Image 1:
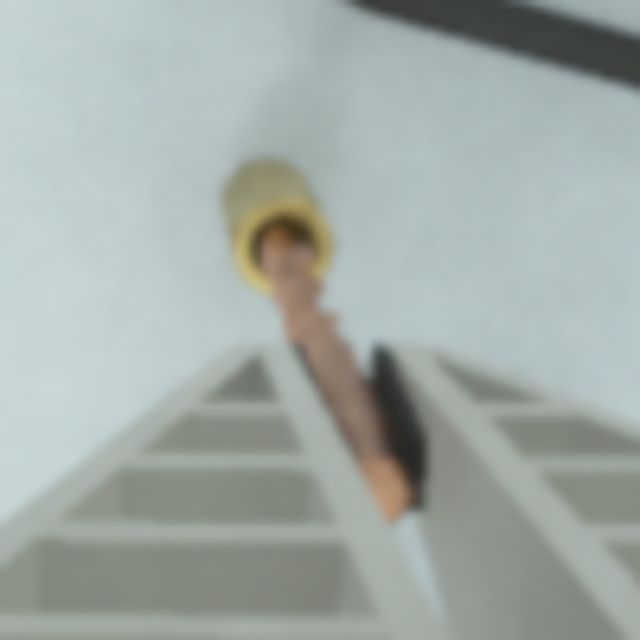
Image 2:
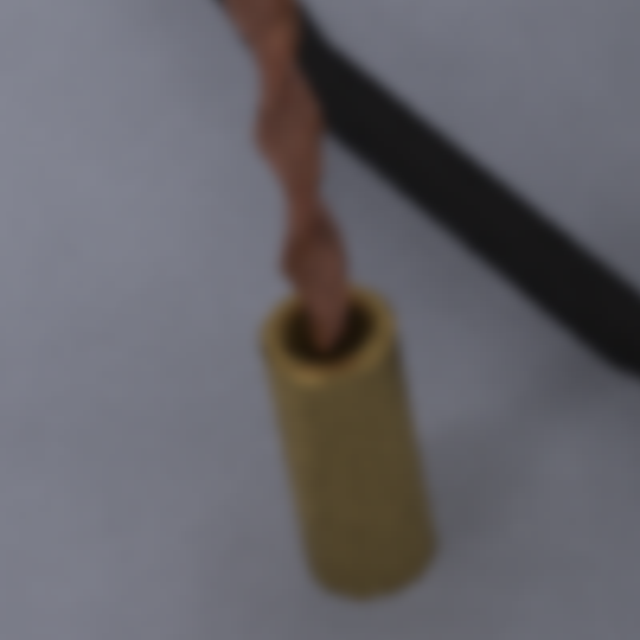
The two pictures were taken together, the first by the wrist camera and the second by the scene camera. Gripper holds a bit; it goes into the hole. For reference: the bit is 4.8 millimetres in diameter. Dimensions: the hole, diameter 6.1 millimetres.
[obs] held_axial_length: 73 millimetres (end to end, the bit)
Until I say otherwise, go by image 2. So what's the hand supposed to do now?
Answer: It's lined up and straight, so guide it straight in.
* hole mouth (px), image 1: (284, 249)
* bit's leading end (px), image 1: (284, 249)
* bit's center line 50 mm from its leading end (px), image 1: (338, 396)
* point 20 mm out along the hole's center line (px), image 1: (302, 299)
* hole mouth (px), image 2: (326, 327)
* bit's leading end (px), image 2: (326, 326)
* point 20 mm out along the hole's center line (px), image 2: (283, 116)
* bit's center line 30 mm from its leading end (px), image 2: (261, 4)
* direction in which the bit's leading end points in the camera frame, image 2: [0.11, 0.80, 0.59]
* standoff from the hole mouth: 0.2 mm
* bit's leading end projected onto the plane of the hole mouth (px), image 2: (326, 327)
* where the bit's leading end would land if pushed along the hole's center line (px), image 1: (284, 249)
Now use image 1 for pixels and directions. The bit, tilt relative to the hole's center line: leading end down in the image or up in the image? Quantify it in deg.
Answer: 0°
